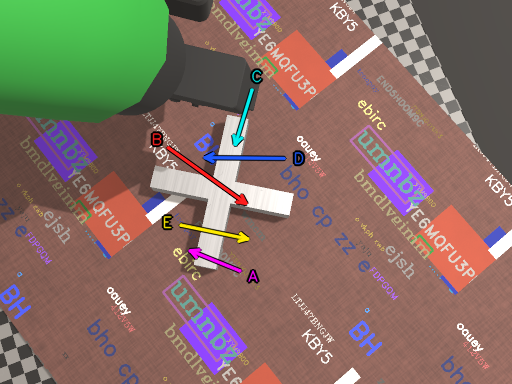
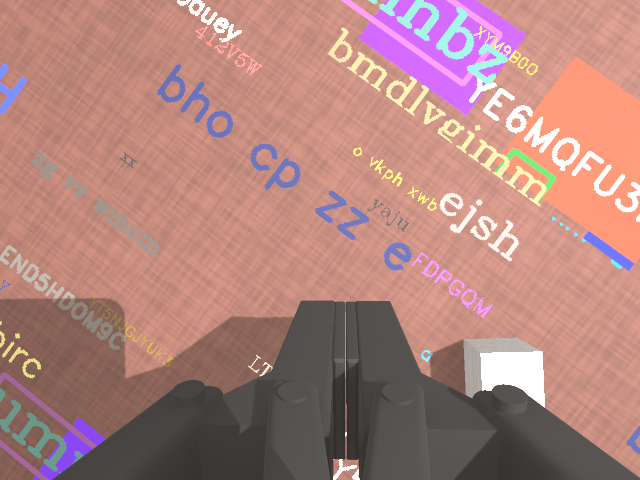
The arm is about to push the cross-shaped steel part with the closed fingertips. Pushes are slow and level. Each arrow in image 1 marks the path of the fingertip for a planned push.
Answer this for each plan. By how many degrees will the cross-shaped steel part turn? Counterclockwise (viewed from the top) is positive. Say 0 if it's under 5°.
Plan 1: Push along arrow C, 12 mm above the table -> 0
